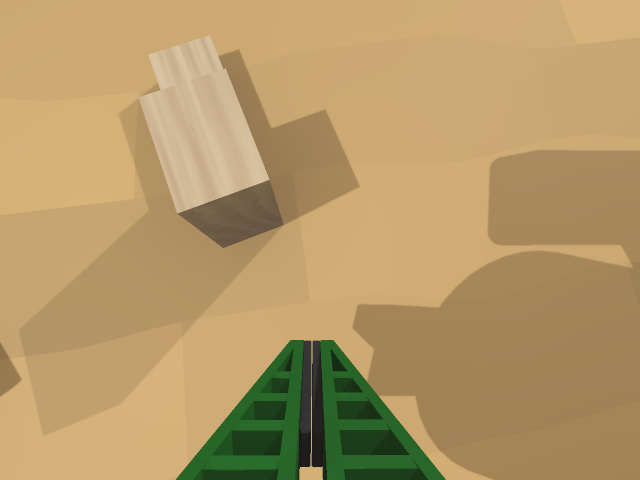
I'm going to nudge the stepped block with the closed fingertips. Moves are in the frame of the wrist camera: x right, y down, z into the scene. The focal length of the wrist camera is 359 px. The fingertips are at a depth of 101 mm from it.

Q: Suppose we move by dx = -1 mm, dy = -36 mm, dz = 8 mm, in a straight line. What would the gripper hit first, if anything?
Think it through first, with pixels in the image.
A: Path of the gripper's tip: [311, 353] to [309, 226]
Height above the table: 36 mm to 36 mm
Nothing is in the way.
Answer: Nothing

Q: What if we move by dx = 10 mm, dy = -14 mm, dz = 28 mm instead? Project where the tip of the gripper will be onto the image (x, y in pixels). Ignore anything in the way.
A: [340, 288]

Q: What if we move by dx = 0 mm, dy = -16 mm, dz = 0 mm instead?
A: [311, 295]

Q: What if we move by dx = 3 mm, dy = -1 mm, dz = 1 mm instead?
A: [322, 349]

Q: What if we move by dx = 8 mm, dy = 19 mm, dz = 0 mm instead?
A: [339, 420]
